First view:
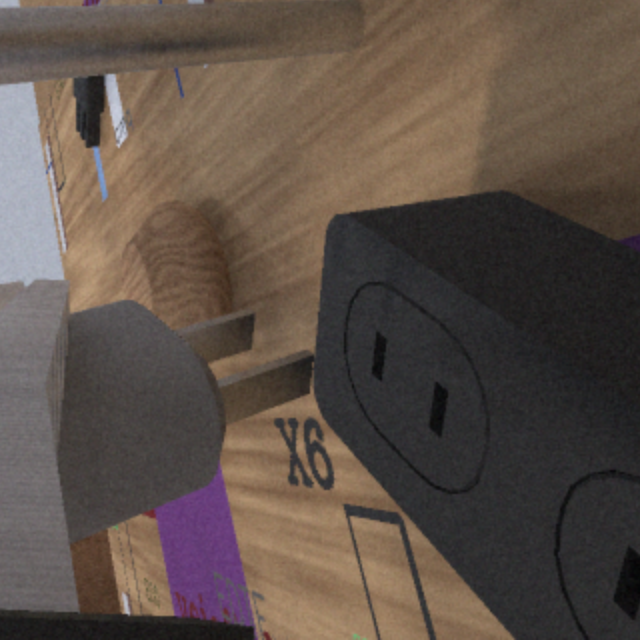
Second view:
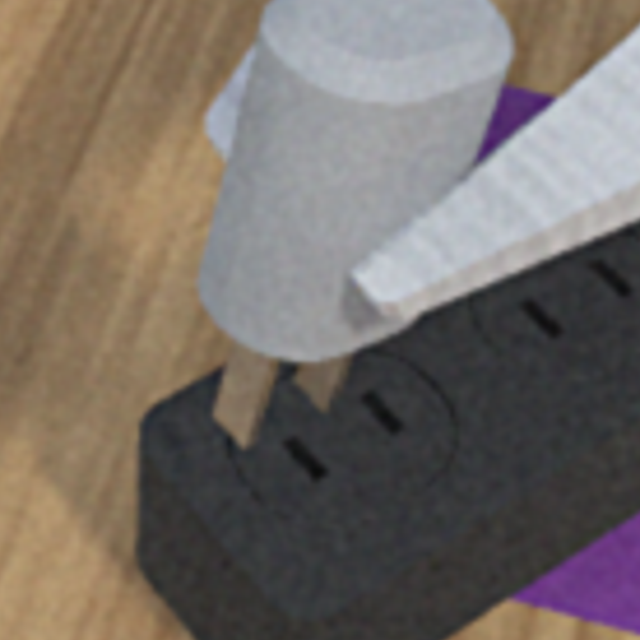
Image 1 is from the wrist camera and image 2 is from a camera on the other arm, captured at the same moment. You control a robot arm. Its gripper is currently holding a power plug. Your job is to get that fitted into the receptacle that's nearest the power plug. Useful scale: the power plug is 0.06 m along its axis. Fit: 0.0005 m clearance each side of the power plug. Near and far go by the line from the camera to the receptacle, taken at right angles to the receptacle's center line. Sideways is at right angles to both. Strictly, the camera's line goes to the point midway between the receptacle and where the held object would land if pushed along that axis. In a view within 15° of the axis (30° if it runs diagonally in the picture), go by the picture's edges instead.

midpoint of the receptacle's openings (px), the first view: [407, 381]
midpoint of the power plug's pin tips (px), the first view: [279, 348]
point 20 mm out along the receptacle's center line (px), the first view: [277, 412]
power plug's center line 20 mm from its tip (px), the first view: [164, 386]
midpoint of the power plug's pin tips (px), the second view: [273, 414]
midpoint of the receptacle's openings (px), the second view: [343, 435]
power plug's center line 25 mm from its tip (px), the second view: [319, 261]
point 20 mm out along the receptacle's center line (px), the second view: [359, 340]
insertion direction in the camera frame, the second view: [-0.04, 0.60, 0.80]
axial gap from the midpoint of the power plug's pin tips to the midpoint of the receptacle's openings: 1.32 cm
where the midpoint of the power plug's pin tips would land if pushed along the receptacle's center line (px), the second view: [266, 475]
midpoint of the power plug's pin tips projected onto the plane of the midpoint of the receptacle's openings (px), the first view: [357, 332]

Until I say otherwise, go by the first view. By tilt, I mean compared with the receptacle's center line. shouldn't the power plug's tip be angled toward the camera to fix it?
yes

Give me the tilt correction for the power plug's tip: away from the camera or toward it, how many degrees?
Toward the camera, 11°

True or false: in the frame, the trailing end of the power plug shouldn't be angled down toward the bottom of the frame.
True

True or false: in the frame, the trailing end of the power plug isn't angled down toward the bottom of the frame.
False

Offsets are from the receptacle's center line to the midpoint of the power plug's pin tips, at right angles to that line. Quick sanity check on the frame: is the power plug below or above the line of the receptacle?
Above

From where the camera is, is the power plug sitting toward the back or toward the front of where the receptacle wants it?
back

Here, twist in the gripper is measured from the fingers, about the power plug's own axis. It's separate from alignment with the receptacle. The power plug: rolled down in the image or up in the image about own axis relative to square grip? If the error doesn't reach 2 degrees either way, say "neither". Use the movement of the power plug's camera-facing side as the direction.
neither

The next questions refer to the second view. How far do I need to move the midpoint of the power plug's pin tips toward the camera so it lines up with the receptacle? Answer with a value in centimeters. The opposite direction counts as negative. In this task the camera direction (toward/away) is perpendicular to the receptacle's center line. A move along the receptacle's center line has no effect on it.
-0.78
